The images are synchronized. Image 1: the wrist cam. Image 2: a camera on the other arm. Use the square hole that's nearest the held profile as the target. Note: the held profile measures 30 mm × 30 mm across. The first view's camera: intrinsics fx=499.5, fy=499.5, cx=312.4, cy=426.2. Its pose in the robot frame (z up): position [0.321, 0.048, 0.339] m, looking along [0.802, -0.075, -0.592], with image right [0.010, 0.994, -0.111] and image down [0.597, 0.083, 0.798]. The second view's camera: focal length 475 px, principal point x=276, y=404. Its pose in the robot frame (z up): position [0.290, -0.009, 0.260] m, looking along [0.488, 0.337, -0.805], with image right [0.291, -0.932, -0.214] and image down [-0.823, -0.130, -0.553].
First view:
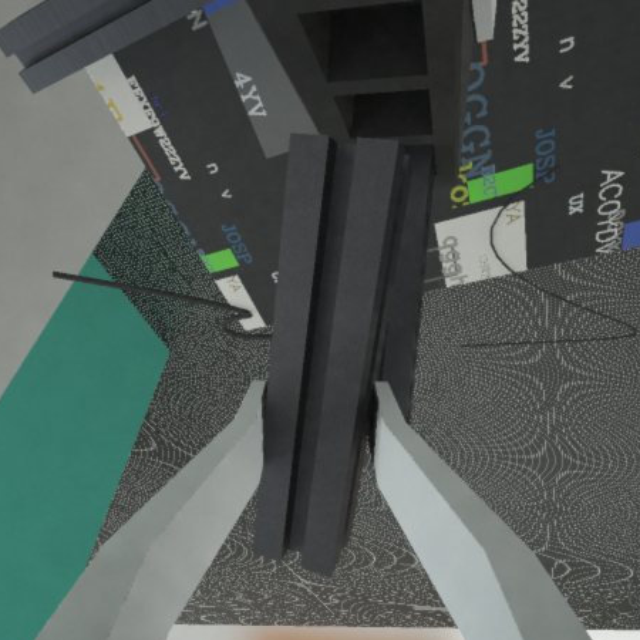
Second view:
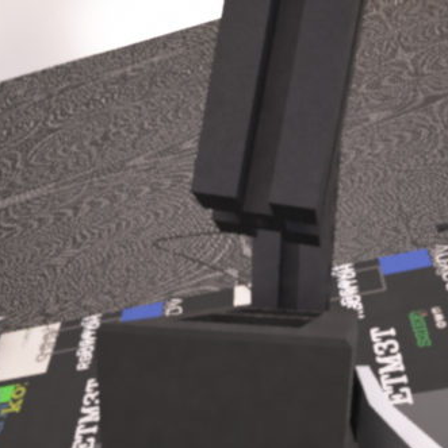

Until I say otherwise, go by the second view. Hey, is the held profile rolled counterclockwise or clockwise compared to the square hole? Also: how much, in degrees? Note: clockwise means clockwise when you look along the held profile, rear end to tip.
counterclockwise, 1°
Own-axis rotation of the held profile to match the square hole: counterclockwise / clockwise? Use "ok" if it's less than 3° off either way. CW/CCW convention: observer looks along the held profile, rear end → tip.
ok
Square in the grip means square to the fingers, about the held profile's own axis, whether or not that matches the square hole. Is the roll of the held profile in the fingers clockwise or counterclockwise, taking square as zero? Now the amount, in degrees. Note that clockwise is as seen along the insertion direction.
counterclockwise, 17°
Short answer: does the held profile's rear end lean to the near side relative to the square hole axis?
no
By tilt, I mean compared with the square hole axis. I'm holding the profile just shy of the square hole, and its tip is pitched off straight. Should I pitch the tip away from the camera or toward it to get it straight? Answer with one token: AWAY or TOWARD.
AWAY
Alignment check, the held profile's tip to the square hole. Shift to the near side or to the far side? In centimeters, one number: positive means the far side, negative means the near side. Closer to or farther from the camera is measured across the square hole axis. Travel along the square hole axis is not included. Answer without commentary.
-0.28
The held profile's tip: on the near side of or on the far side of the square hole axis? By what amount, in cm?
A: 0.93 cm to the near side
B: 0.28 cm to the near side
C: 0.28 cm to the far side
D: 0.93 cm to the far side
C
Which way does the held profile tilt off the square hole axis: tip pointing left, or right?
left
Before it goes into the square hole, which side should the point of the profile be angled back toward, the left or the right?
It should be angled back toward the right.
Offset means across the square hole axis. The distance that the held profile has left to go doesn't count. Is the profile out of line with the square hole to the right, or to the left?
right
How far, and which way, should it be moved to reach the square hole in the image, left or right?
2.3 mm left
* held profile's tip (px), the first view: x=356, y=148
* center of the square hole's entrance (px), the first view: x=367, y=46
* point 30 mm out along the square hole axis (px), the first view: x=358, y=160
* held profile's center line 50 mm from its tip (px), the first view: x=333, y=320
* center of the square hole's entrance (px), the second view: x=250, y=319
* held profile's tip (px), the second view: x=262, y=222
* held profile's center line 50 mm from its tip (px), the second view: x=297, y=26
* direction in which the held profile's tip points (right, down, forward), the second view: [-0.18, 0.98, 0.06]
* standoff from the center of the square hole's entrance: 2.53 cm
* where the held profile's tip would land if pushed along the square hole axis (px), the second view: x=258, y=319
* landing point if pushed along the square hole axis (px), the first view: x=363, y=54
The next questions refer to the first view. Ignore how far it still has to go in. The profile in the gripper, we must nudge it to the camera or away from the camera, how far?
To the camera, 3.5 mm.
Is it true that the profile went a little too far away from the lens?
Yes
